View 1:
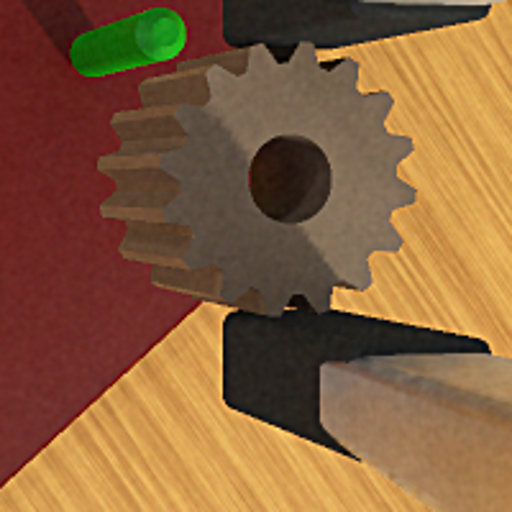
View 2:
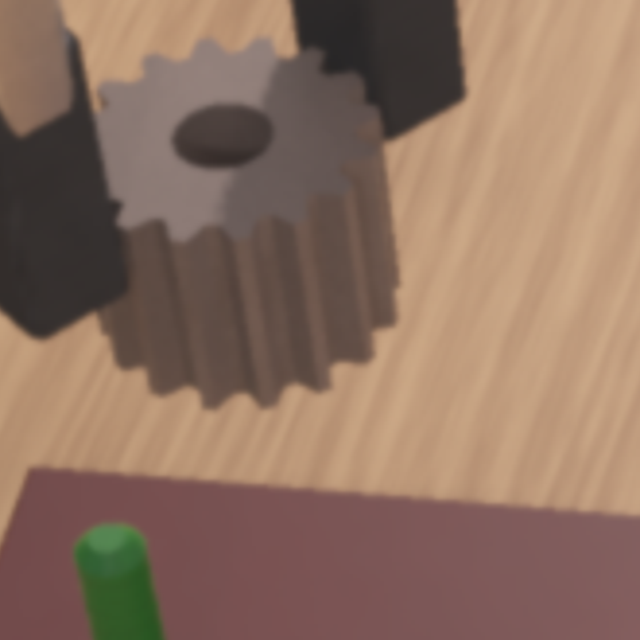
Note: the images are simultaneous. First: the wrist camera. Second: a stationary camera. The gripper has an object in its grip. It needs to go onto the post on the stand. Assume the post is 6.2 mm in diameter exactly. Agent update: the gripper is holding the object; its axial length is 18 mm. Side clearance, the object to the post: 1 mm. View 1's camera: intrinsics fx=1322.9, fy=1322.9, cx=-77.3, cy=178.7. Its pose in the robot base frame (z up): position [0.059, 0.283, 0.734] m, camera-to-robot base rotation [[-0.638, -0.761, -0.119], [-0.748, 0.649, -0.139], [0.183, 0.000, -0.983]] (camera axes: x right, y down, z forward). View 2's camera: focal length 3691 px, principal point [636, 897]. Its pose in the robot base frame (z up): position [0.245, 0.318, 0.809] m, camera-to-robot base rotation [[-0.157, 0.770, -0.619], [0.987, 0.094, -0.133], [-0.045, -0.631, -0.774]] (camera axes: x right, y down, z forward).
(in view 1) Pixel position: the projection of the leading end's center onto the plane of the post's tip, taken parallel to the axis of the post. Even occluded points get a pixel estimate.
[157, 179]

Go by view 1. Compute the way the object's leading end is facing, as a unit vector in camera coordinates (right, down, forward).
[-0.18, 0.00, 0.98]

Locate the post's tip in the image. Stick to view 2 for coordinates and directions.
[107, 538]

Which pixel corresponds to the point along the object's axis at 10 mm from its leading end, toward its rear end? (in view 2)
[235, 211]

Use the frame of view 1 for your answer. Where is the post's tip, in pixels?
[165, 32]

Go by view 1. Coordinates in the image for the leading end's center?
[212, 179]

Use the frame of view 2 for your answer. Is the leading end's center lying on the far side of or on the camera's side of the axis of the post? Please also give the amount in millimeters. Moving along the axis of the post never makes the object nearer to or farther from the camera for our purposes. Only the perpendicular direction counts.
7.2 mm to the far side

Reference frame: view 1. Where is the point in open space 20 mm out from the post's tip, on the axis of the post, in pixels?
[237, 10]

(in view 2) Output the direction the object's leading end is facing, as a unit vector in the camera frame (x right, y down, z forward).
[0.04, 0.63, 0.77]

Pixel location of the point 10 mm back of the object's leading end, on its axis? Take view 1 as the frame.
[254, 179]

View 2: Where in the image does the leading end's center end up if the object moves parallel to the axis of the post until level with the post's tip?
[274, 447]

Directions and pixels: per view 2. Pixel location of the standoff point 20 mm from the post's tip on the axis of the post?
[68, 360]

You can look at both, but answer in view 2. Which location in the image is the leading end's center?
[250, 306]
